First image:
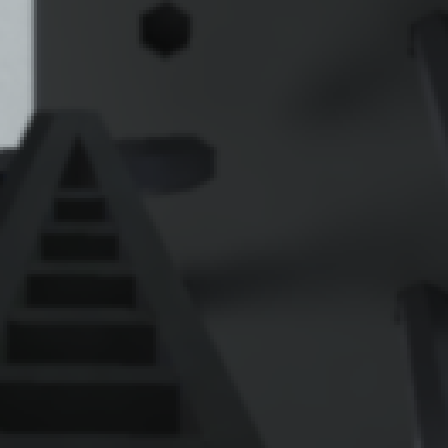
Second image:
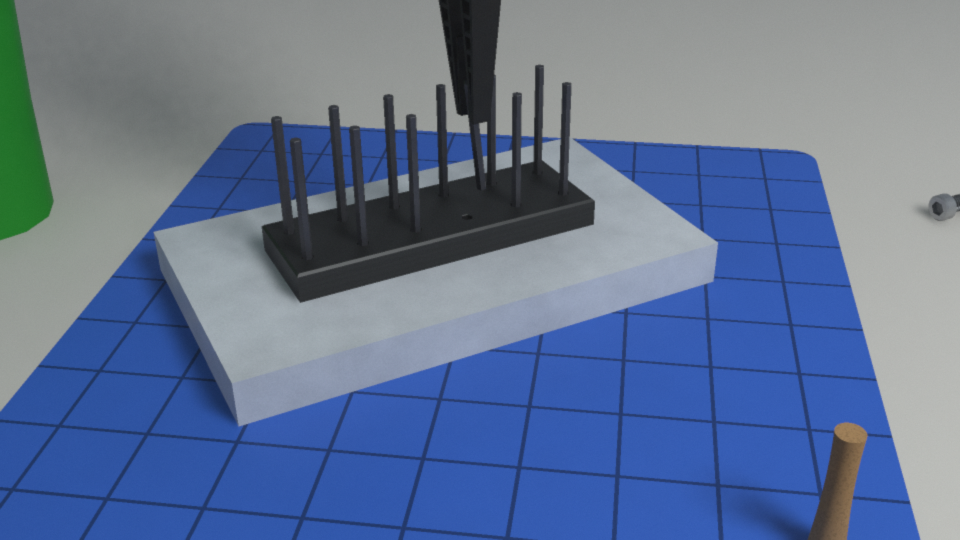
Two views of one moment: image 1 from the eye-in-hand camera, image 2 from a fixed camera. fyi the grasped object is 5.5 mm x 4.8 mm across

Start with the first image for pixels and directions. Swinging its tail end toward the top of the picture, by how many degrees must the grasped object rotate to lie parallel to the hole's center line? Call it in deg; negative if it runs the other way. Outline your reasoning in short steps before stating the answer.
Tip at (193, 162)
20 mm back along its center line: (130, 169)
If it were straight, that would be at (178, 218)
The difference has a component of 45.0 px toward the top of the picture
At about 10.95 px/mm, that's 45.0 / 10.95 = 4.1 mm
Its tail end leans asin(4.1 / 20) = 12° that way, so its tip points toward the bottom of the picture
Answer: -12
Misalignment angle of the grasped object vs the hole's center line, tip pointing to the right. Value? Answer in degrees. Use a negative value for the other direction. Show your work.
Tip at (193, 162)
20 mm back along its center line: (130, 169)
If it were straight, that would be at (178, 218)
The difference has a component of 48.7 px to the left
At about 11.22 px/mm, that's 48.7 / 11.22 = 4.3 mm
Its tail end leans asin(4.3 / 20) = 12° that way, so its tip points to the right
Answer: 12
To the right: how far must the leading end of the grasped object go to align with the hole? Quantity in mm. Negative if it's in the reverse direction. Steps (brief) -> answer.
Tip at (193, 162), hole at (166, 30)
Gap along the axis ≈ 12.9 mm
Pushed straight in, it lands at (201, 131)
Its miss has a component of 34.8 px to the right
Scale that way ≈ 9.49 px/mm
Offset = 34.8 / 9.49 = 3.7 mm
Answer: -3.7
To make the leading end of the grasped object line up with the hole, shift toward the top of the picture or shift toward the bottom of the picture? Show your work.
Tip at (193, 162), hole at (166, 30)
Gap along the axis ≈ 12.9 mm
Pushed straight in, it lands at (201, 131)
Its miss has a component of 100.9 px toward the bottom of the picture
Scale that way ≈ 9.38 px/mm
Offset = 100.9 / 9.38 = 10.8 mm
Answer: Up
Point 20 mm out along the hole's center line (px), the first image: (149, 68)
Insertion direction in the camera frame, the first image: [0.07, -0.23, 0.97]
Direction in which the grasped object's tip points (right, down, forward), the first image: [0.28, -0.01, 0.96]
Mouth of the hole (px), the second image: (467, 216)
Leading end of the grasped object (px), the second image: (481, 187)
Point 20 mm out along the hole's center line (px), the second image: (466, 182)
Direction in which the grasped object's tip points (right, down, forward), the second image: [0.08, 0.66, 0.74]
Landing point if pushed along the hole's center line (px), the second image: (481, 209)
